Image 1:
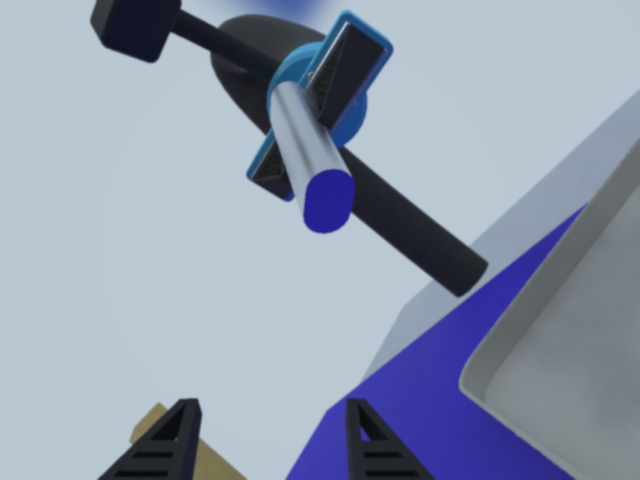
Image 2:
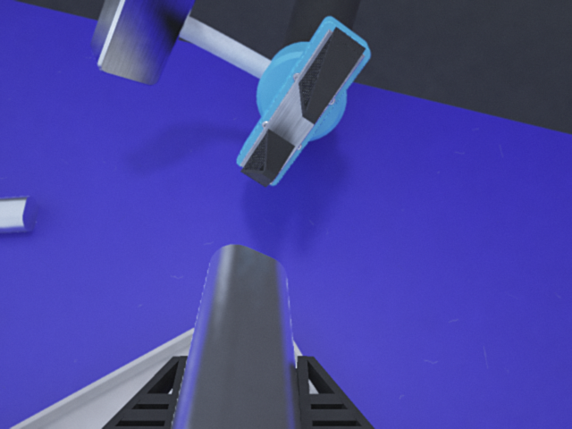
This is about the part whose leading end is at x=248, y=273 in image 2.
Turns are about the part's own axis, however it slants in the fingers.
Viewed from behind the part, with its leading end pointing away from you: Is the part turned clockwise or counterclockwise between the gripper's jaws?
clockwise
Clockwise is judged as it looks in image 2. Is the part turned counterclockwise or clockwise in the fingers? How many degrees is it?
27 degrees clockwise
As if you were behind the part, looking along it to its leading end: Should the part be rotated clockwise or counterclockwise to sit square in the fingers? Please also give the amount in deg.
27 degrees counterclockwise
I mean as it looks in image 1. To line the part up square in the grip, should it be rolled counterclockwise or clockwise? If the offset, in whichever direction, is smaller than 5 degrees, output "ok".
clockwise
